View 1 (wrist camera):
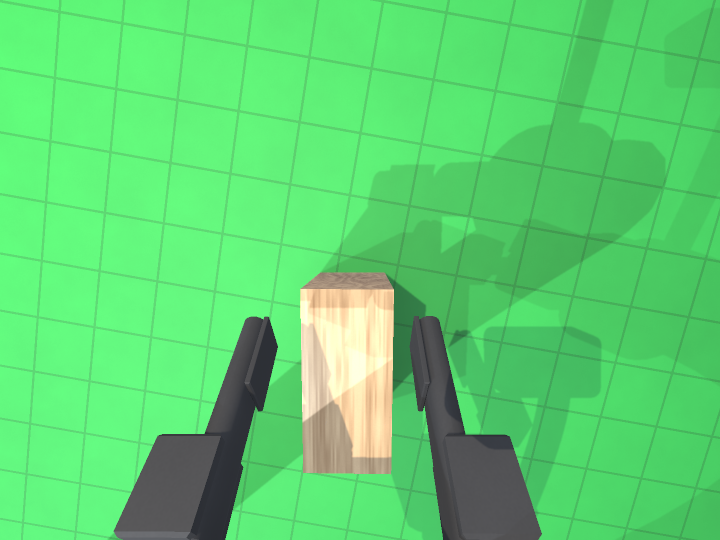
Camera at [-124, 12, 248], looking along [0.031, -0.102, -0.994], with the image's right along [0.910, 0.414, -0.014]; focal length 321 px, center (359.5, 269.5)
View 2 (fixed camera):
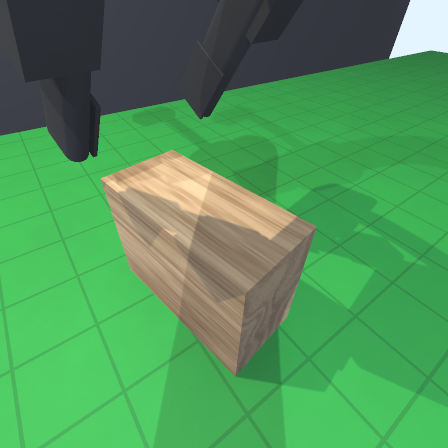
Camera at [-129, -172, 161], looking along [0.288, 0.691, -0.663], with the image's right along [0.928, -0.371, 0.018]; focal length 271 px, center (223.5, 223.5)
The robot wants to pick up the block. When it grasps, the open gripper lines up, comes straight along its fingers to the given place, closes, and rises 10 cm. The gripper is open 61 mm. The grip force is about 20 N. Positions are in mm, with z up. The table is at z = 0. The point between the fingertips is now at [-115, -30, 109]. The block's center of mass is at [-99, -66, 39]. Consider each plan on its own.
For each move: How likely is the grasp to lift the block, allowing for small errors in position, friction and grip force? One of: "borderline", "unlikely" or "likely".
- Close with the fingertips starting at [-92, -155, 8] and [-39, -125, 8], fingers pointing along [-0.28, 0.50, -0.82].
unlikely
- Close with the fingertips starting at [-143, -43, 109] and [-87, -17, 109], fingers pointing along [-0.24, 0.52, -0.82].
unlikely
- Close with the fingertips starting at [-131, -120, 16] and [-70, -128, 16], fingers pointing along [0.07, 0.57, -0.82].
unlikely
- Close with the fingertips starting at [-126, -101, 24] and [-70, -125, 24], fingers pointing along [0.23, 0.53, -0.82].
unlikely
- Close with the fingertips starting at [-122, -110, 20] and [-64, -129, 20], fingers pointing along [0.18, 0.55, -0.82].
unlikely
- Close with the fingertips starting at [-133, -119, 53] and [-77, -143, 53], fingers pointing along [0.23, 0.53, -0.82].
unlikely
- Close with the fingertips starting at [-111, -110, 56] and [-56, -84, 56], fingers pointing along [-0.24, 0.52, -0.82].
likely
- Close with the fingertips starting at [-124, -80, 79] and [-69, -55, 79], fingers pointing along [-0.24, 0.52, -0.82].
likely
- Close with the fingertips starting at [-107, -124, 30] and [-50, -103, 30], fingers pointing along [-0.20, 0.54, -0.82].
likely
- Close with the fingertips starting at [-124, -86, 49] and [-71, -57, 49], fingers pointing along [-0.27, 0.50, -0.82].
likely
